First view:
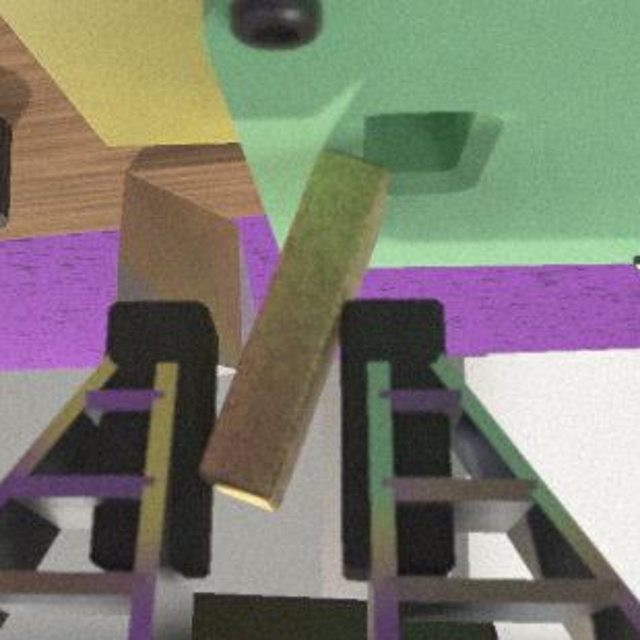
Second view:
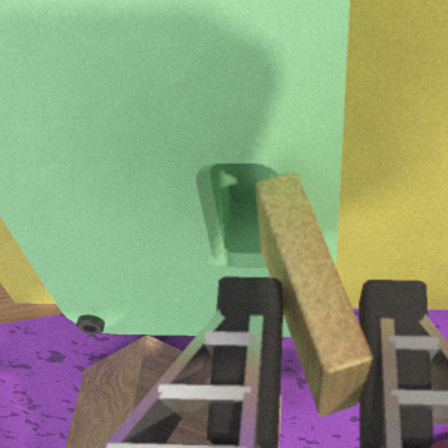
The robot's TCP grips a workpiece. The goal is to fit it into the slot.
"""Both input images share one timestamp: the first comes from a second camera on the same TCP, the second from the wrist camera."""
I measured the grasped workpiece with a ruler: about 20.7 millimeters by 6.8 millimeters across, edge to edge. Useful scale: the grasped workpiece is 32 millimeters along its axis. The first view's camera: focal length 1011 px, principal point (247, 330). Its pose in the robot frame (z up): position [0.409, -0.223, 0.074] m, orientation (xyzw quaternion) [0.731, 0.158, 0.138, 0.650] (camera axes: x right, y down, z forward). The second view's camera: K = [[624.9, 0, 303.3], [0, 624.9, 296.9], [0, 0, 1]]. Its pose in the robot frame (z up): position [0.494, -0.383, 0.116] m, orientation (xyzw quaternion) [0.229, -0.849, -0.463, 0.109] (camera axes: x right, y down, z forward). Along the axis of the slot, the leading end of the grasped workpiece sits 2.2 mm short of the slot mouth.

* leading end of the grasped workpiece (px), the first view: (352, 194)
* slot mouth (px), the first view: (415, 159)
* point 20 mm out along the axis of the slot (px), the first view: (419, 364)
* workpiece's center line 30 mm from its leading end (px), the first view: (249, 471)
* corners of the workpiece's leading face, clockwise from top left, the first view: (325, 146), (386, 166), (375, 234), (324, 217)
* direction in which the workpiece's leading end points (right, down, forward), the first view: [0.35, -0.92, 0.18]
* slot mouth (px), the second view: (244, 221)
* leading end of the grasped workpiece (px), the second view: (277, 214)
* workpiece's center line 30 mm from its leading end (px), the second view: (338, 376)
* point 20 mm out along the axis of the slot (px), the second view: (234, 318)
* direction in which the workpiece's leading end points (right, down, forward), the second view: [-0.32, -0.85, 0.43]
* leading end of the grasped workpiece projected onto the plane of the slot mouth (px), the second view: (278, 204)
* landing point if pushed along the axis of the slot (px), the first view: (352, 173)

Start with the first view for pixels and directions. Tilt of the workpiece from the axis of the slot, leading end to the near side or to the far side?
far side

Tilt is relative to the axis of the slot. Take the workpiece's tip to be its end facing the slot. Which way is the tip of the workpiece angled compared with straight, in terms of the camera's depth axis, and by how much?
Away from the camera, 7°

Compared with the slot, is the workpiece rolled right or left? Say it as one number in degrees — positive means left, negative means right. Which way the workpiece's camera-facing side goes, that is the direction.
-1

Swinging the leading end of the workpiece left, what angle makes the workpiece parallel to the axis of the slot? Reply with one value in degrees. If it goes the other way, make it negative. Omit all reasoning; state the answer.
20

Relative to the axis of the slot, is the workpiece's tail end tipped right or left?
left

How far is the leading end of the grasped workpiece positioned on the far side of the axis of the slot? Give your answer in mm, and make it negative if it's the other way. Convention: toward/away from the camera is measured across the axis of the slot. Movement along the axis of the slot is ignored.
4.3

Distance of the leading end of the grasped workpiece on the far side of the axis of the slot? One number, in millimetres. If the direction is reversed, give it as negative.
4.3

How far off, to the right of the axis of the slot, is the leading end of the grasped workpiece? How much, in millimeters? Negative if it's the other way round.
-6.3

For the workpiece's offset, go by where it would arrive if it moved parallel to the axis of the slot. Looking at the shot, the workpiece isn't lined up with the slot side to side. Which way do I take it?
Right
